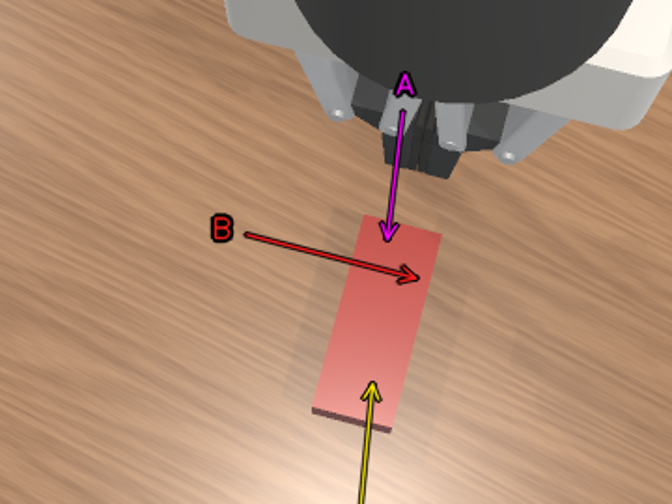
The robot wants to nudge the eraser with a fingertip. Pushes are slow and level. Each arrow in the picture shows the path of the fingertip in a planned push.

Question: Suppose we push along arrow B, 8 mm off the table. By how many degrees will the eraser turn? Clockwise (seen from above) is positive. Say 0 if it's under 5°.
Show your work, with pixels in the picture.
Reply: The push goes from [246, 234] to [415, 278].
In the picture, it goes mostly right.
The center of mass is at [377, 324].
The push's line passes above the center of mass.
Pushing right, above the center of mass, turns it clockwise.
Answer: 48
